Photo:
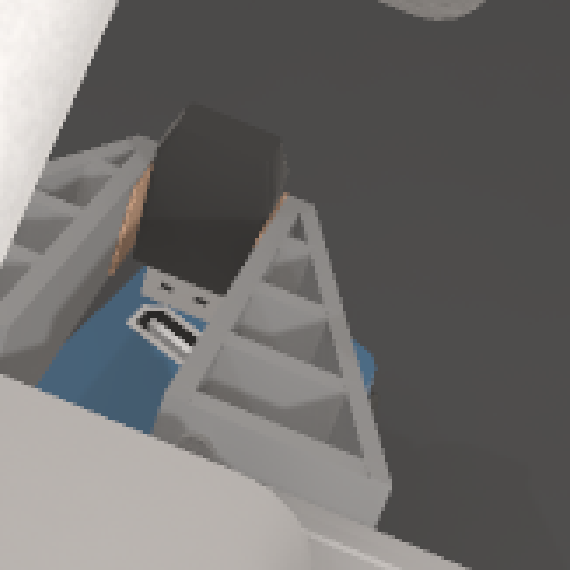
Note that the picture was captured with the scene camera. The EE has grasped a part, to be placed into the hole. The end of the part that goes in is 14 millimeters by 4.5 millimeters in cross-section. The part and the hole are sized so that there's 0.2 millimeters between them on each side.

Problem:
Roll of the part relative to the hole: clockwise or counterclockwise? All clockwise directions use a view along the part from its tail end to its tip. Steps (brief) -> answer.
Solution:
Across its tip, its midline runs from [145, 286] to [222, 318]
Matched to the hole, that would run from [152, 279] to [215, 326]
So it's rolled about 18° counterclockwise
Final answer: counterclockwise
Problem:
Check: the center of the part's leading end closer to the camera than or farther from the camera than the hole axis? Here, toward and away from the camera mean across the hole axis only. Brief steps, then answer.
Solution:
Tip at [183, 302], hole at [175, 337]
Gap along the axis ≈ 10.2 mm
Pushed straight in, it lands at [182, 331]
Its miss has a component of 6.1 px farther from the camera
Scale that way ≈ 5.11 px/mm
Offset = 6.1 / 5.11 = 1.2 mm
Final answer: farther
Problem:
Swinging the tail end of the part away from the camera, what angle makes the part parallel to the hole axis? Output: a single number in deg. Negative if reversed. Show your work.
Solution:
If it were straight, the part would be seen about 30° from end-on
It's seen about 43° from end-on
Its tail end leans 43 - 30 = 13° farther from the camera, so its tip points closer to the camera
Final answer: -13
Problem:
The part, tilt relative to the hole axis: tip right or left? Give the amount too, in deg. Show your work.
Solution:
Tip at [183, 302]
30 mm back along its center line: [218, 175]
If it were straight, that would be at [190, 205]
The difference has a component of 26.5 px right
At about 6.49 px/mm, that's 26.5 / 6.49 = 4.1 mm
Its tail end leans asin(4.1 / 30) = 8° that way, so its tip points left
Final answer: 8 degrees left
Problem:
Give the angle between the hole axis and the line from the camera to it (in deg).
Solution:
28
